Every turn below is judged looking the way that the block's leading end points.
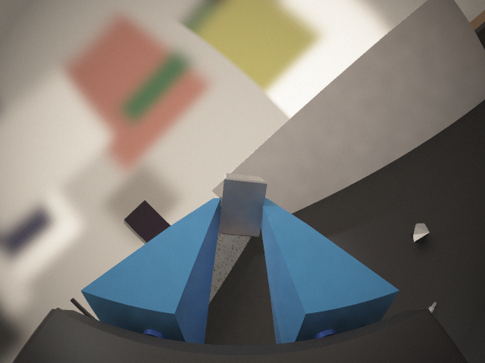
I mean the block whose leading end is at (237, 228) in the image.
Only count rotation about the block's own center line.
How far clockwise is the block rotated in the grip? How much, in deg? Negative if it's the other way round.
-3.6
